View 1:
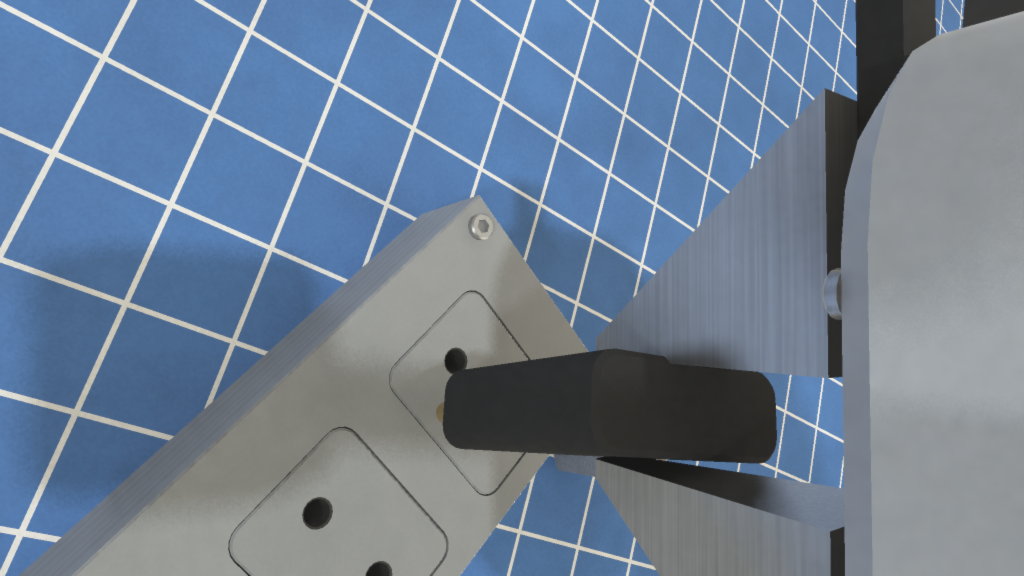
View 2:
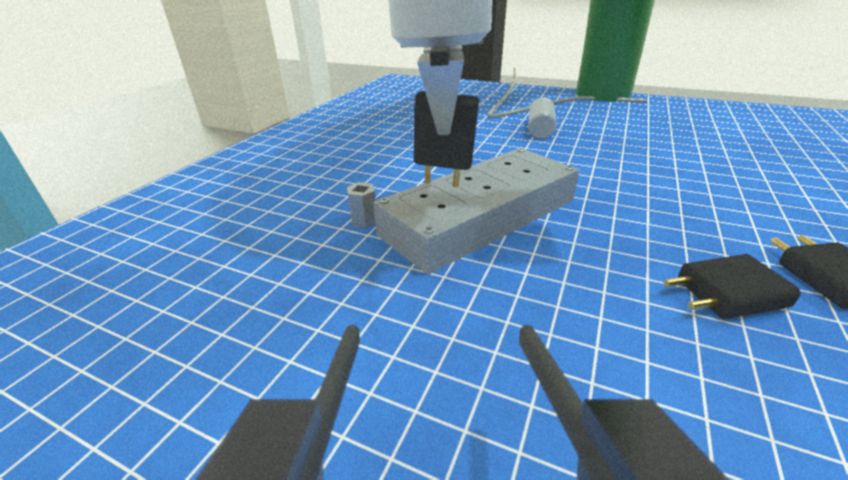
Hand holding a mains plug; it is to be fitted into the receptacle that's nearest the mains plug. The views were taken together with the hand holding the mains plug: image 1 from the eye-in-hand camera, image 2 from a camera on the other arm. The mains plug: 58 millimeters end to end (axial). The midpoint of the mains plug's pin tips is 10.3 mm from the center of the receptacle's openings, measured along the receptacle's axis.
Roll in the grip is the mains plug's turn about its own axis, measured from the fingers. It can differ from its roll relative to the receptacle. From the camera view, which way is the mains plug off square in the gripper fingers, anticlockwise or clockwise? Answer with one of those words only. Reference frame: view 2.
clockwise
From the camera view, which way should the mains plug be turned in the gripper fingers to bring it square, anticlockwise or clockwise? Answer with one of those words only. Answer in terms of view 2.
anticlockwise
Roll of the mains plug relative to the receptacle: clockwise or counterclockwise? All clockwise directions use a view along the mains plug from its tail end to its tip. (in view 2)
Counterclockwise
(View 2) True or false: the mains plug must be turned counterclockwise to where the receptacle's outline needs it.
False
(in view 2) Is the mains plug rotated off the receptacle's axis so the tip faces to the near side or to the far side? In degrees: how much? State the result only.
5° to the far side
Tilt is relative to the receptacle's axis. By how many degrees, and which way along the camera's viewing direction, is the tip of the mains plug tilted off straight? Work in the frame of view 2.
5° away from the camera
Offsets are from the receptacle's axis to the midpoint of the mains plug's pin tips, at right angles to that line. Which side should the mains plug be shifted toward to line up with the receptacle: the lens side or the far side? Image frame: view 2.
the lens side
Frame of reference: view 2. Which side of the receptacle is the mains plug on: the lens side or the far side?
the far side
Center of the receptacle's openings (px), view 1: [480, 392]
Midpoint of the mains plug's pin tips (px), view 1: [484, 416]
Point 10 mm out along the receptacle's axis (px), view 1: [506, 393]
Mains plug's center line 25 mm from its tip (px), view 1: [557, 413]
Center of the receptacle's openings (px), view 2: [432, 201]
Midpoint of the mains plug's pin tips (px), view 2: [441, 184]
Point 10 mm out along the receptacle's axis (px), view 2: [432, 187]
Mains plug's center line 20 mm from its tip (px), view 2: [443, 156]
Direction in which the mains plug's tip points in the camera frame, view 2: [-0.02, 0.77, 0.64]
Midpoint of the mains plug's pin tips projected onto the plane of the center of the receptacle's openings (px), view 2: [441, 198]
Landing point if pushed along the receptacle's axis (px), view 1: [458, 413]
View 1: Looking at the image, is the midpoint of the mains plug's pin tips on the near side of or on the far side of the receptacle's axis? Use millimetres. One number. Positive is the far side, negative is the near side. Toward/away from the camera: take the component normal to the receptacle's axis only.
-5
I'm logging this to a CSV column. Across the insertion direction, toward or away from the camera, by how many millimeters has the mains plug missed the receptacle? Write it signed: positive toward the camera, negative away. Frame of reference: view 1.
5
